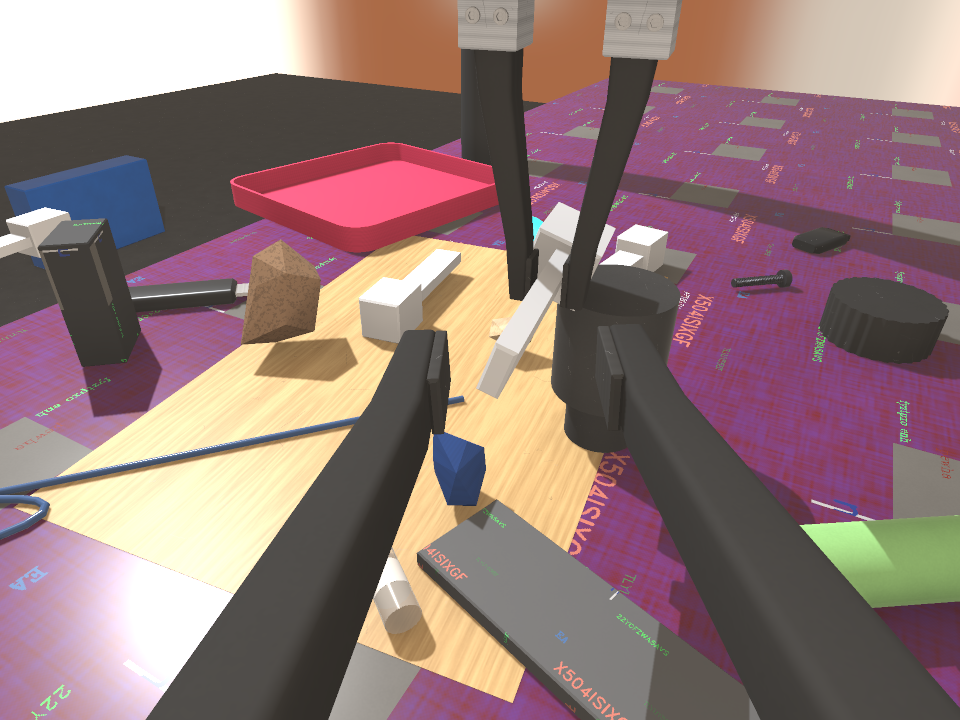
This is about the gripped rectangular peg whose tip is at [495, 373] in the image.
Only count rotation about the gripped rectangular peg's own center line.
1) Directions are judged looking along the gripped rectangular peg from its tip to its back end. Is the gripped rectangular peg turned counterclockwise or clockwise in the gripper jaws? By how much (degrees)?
19 degrees clockwise
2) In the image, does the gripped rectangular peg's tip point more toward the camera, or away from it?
Toward
